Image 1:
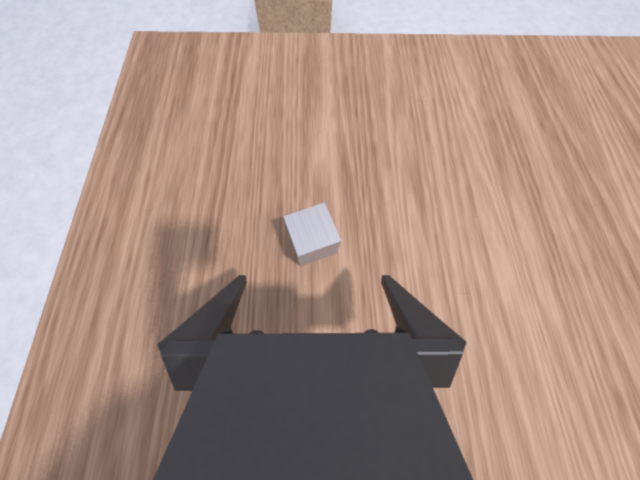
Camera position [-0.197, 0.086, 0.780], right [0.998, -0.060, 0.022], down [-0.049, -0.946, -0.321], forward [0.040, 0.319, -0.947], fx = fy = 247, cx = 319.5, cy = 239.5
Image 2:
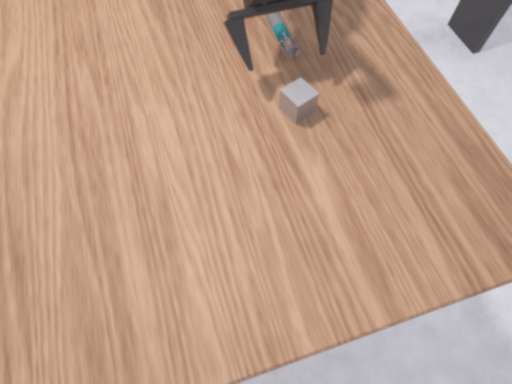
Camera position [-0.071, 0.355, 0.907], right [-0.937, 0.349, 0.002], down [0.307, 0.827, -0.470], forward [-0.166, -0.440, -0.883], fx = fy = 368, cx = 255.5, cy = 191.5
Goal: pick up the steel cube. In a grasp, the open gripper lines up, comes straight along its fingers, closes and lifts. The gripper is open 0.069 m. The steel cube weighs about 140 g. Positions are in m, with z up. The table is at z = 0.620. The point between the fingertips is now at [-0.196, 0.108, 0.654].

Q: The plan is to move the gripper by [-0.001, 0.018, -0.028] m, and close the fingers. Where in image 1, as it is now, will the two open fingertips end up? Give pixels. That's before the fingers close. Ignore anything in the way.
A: [257, 259] and [365, 259]

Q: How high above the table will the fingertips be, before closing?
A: 0.006 m

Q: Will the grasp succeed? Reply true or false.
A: false

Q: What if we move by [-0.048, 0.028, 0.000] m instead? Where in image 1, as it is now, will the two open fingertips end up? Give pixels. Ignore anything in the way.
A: [158, 231] and [287, 231]

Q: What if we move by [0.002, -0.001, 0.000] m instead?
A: [250, 281] and [385, 281]

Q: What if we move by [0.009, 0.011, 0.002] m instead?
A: [263, 255] and [396, 255]
